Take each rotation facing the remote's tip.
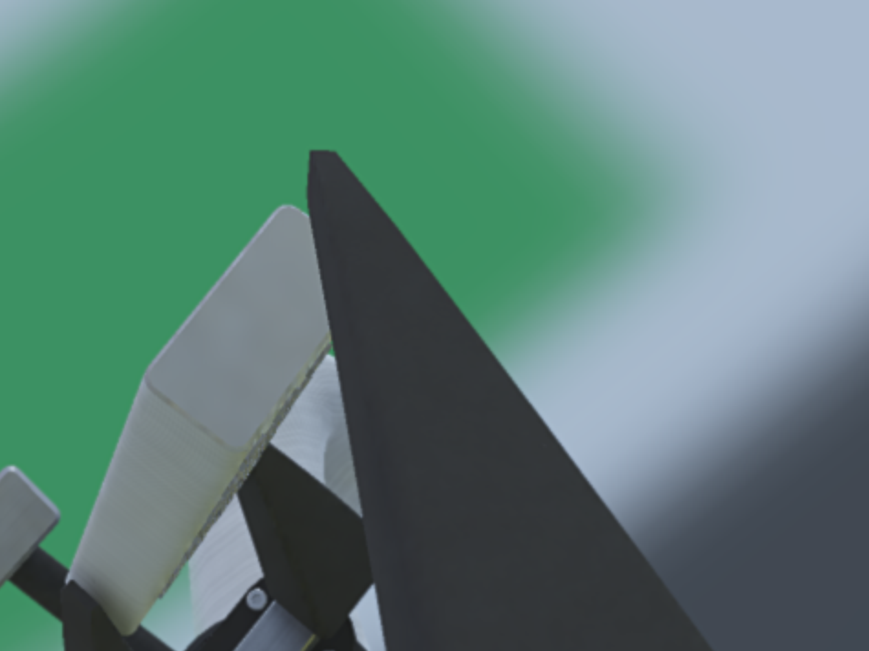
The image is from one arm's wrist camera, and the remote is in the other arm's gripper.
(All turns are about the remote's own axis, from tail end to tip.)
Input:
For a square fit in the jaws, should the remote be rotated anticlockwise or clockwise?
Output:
clockwise

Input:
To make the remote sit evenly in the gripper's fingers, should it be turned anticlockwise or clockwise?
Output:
clockwise
